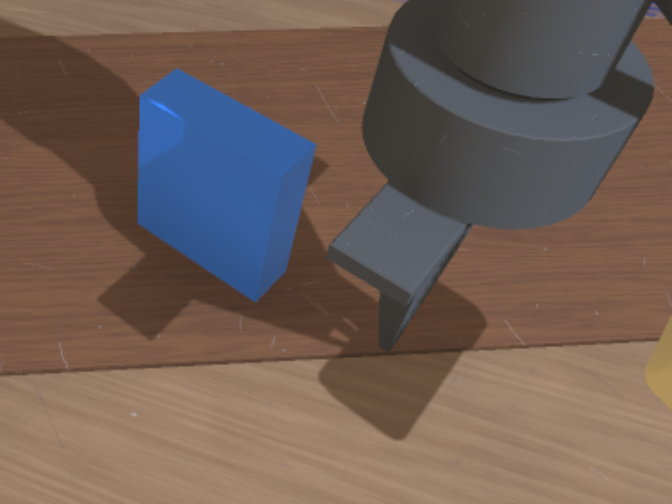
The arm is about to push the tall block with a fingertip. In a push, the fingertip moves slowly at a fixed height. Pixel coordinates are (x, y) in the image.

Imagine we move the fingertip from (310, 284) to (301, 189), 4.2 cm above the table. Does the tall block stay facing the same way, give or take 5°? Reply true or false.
false
